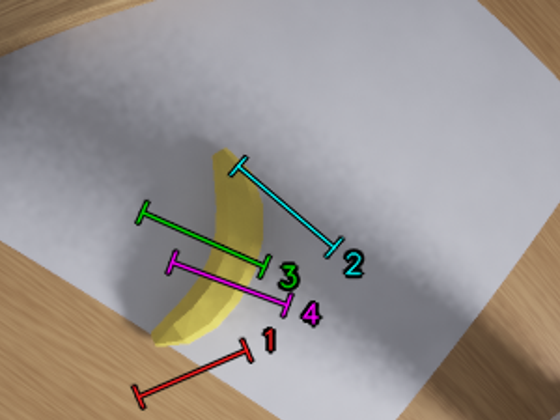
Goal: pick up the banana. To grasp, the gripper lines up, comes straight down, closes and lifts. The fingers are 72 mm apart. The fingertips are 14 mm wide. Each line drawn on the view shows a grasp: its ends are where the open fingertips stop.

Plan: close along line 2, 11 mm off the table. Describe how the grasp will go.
A finger hits the banana on the way in.
